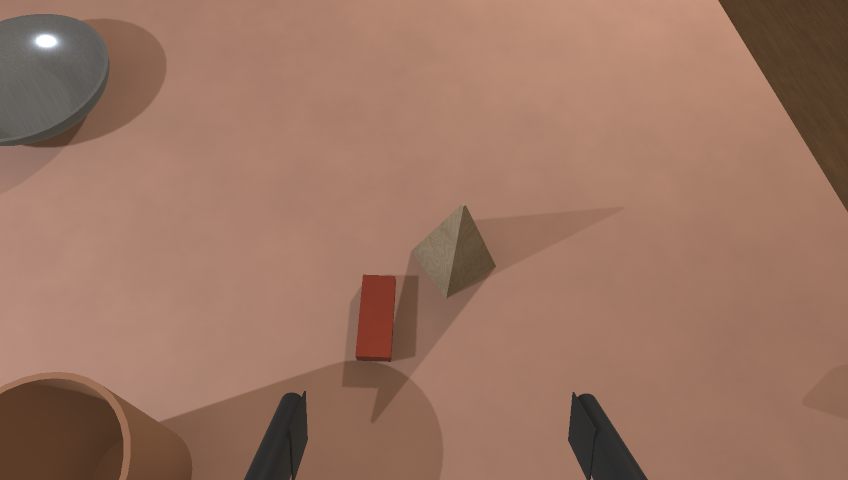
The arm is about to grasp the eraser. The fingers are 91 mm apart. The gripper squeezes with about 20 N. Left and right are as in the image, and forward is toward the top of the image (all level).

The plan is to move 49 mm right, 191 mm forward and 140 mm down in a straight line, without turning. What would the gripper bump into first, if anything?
Nothing
